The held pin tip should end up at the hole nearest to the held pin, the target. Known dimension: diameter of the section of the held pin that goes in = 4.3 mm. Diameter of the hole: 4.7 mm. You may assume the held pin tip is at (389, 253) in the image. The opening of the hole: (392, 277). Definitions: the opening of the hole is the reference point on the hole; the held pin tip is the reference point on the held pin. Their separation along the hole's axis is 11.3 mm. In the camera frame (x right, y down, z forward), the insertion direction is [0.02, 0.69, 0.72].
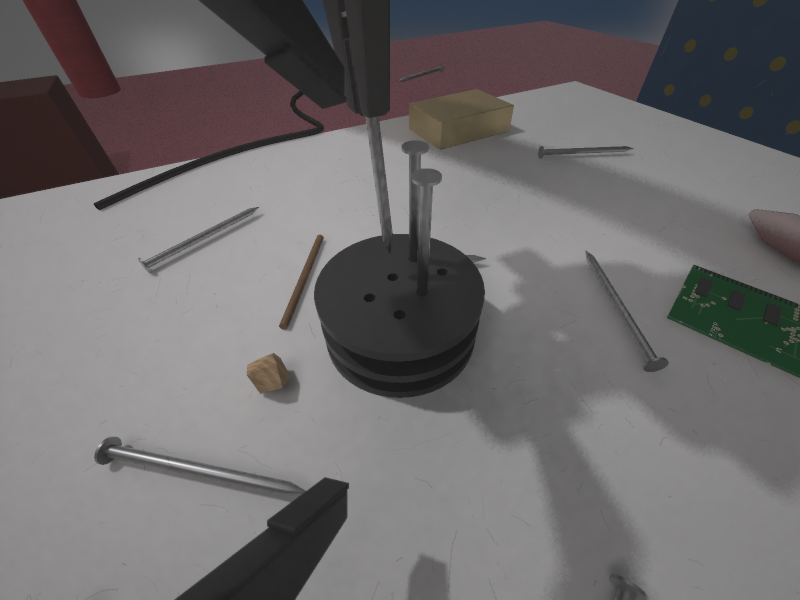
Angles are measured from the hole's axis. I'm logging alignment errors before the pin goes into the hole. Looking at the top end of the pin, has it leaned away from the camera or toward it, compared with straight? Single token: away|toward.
away

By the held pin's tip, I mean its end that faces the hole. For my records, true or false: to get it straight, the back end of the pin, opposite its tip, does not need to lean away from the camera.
True

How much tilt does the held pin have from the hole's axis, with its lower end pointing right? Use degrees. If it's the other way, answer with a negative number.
4.0

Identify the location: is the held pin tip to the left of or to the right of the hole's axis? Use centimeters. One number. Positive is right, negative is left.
-0.1

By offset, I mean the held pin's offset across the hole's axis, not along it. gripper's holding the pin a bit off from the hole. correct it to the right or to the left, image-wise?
to the right
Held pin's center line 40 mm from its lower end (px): (376, 147)
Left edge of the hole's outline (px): (387, 277)
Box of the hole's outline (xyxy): [387, 273, 398, 280]
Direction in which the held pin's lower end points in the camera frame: [0.10, 0.80, 0.60]
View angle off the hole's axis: 47.4°
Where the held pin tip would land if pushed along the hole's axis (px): (390, 274)
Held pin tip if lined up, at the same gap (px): (391, 255)
